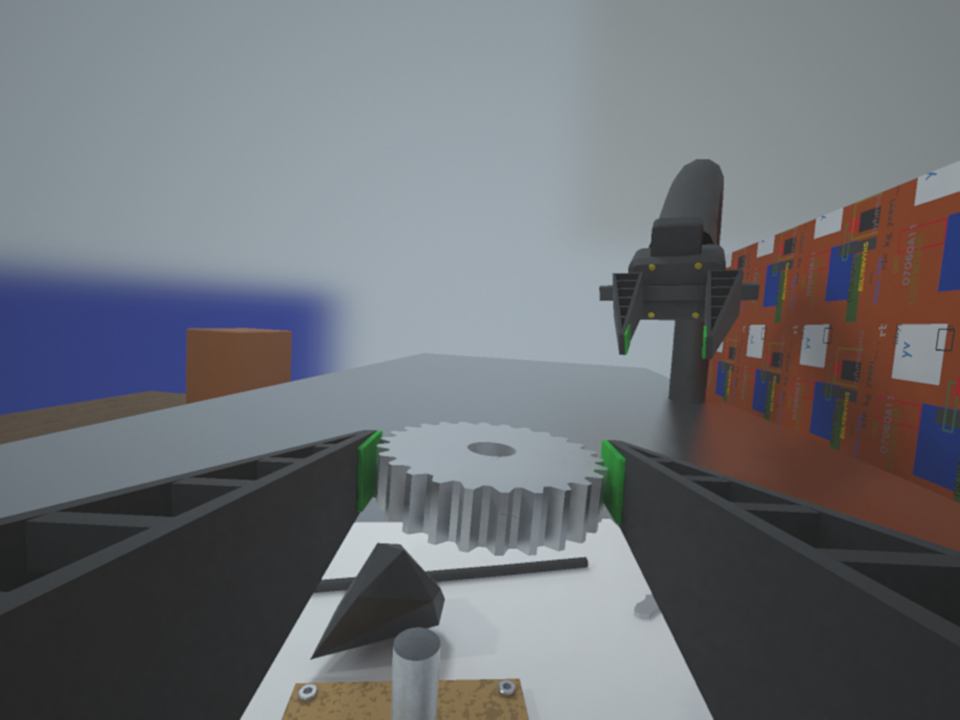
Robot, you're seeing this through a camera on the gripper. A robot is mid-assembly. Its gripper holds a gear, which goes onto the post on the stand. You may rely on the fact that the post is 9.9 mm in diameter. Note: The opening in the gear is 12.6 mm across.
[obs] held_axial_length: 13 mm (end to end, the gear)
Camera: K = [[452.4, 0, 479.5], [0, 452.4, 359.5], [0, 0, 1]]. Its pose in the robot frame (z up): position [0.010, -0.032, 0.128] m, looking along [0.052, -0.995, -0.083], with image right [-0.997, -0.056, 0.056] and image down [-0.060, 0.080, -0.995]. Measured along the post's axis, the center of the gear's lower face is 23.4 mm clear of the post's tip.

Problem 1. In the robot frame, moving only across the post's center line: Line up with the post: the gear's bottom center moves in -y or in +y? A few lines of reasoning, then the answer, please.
Move right ≈ -14.4 mm, along [-1.00, -0.08, 0.00]
Move away from the camera ≈ -22.4 mm, along [0.08, -1.00, 0.00]
y: -14.4 × -0.08 + -22.4 × -1.0 = 23.6 mm
Answer: +y

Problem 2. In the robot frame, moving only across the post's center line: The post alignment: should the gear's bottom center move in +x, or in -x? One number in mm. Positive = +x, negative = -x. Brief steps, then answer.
Move right ≈ -14.4 mm, along [-1.00, -0.08, 0.00]
Move away from the camera ≈ -22.4 mm, along [0.08, -1.00, 0.00]
x: -14.4 × -1.0 + -22.4 × 0.08 = 12.6 mm
Answer: 12.6

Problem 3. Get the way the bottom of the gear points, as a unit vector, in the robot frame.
[0.03, -0.01, -1.00]

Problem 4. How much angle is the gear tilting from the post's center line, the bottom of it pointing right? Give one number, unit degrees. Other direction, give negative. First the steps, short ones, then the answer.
Bottom at (487, 497)
10 mm back along its center line: (490, 459)
If it were straight, that would be at (489, 459)
The difference has a component of 1.2 px right
At about 3.92 px/mm, that's 1.2 / 3.92 = 0.3 mm
Its tail end leans asin(0.3 / 10) = 2° that way, so its bottom points left
Answer: -2

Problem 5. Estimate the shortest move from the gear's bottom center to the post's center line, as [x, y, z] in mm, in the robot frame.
[12.6, 23.5, 0.0]

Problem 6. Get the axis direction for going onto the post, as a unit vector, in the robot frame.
[0.00, 0.00, -1.00]

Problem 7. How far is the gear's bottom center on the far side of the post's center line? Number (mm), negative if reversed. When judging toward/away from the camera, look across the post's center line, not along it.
22.4

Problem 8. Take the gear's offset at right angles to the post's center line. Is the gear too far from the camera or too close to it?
Too far from the camera, by 22.4 mm.

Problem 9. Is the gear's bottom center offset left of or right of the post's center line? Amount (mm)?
14.4 mm right

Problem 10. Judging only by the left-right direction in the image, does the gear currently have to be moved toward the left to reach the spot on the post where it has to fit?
Yes
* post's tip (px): (417, 643)
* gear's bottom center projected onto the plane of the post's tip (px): (482, 584)
